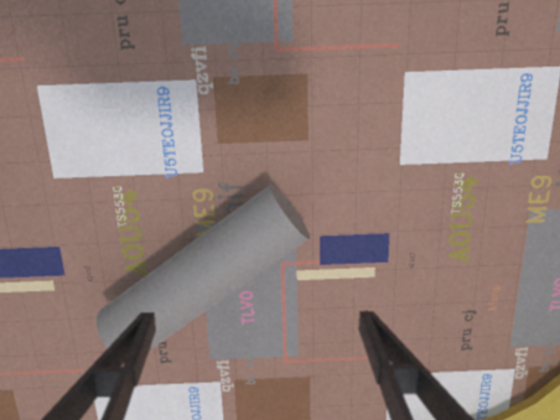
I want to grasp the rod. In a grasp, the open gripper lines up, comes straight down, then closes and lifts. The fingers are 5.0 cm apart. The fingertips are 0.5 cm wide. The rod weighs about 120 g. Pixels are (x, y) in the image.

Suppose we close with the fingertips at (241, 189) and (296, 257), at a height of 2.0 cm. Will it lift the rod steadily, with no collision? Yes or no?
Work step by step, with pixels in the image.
Way in: clear.
The fingers overlap it by 1.6 cm from their tips.
Width at the pads: 3.5 cm
Once gripped, the pads press on it about 5° from head-on.
Weight: about 120 g
Center of mass: (201, 274), 4.9 cm horizontally from the middle of where it's gripped
The pads can hold that.
Answer: Yes
